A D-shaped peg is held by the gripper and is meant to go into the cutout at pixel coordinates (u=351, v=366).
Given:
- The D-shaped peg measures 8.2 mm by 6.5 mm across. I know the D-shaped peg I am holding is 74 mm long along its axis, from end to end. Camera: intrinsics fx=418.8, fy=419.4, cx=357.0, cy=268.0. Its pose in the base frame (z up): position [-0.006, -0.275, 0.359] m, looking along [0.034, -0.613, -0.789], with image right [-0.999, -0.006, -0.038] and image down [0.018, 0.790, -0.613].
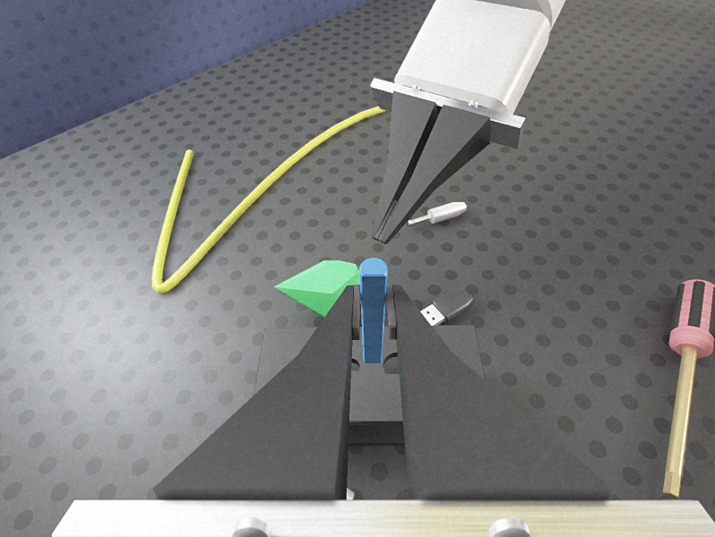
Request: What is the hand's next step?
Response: Tilt the D-shaped peg's tail end 6° further from the camera, pivoting on its lower end. Shift the D-shaped peg 10.2 mm to the left and 6.4 mm further from the camera. Then guide it straight in.
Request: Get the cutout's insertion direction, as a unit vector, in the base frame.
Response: [0.00, 0.00, -1.00]
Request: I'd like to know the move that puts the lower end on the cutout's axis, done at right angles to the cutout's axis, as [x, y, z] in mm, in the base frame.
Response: [10.6, -5.7, 0.0]
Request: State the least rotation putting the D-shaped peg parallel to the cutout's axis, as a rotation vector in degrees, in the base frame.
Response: [6, 1, 0]
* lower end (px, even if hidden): (372,358)
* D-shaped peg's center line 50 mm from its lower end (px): (373,306)
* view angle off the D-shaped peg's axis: 20°
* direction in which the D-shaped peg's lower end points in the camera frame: [0.03, 0.53, 0.85]
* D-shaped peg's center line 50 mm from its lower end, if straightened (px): (371,293)
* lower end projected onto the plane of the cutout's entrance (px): (373,377)
